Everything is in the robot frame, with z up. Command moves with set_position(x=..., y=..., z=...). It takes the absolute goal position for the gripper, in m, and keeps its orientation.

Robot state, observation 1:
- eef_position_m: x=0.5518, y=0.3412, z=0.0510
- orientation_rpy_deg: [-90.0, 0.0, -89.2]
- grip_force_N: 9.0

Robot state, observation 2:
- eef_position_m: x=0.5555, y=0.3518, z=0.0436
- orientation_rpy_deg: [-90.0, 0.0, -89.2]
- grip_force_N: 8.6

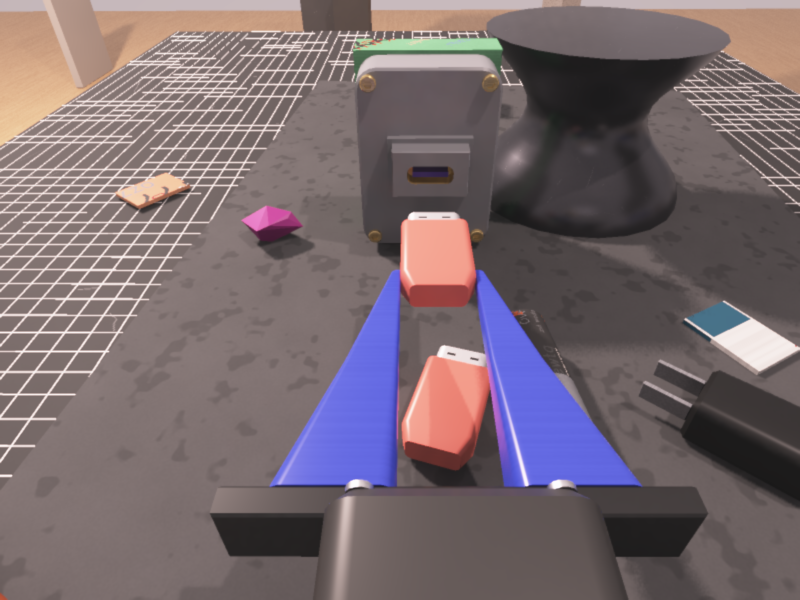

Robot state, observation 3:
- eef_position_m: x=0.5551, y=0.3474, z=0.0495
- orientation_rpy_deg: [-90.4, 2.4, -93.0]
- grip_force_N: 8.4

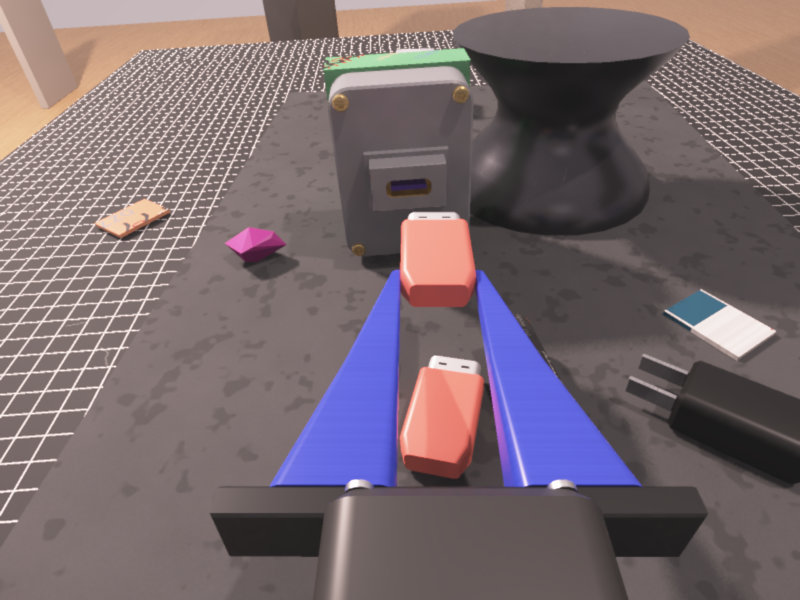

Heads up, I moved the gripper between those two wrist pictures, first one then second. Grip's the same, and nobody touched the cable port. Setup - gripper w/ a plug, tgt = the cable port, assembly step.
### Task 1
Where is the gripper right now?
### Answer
x=0.5551, y=0.3474, z=0.0495
